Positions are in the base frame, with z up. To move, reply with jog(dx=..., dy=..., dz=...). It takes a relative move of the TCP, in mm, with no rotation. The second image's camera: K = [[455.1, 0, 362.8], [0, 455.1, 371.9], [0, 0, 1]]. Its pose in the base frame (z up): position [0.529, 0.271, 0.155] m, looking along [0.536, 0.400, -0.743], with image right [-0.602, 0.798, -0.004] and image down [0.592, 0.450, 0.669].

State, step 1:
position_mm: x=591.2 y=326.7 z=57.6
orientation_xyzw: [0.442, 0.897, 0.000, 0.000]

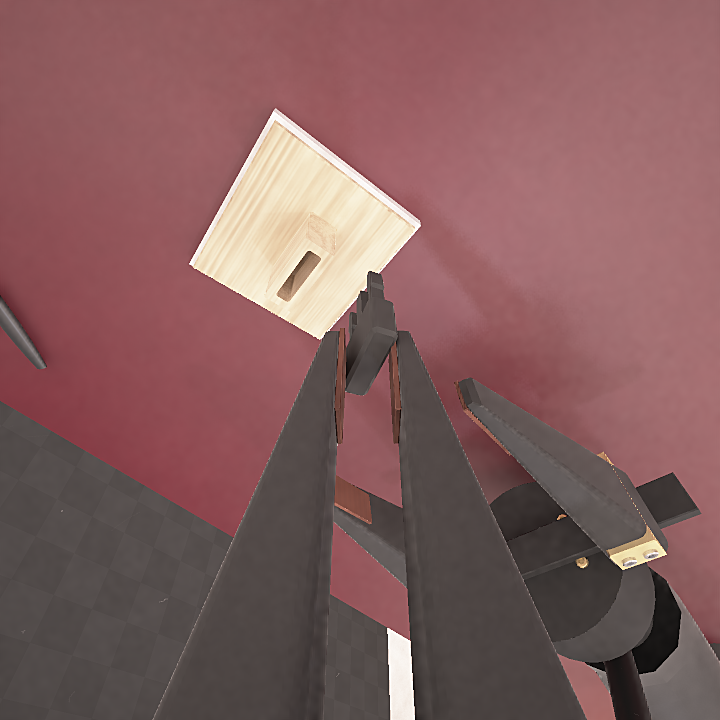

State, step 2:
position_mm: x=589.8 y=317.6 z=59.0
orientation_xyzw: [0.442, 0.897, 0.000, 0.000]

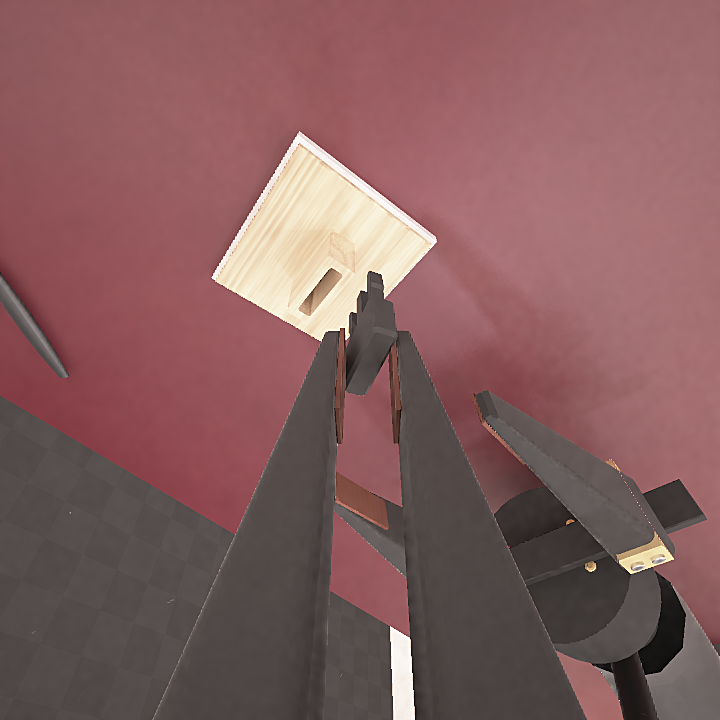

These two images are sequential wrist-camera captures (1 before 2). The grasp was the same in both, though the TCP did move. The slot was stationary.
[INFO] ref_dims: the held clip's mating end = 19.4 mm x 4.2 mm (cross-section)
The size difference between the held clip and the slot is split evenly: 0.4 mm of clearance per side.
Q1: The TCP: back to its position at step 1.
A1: jog(dx=1.4, dy=9.1, dz=-1.4)
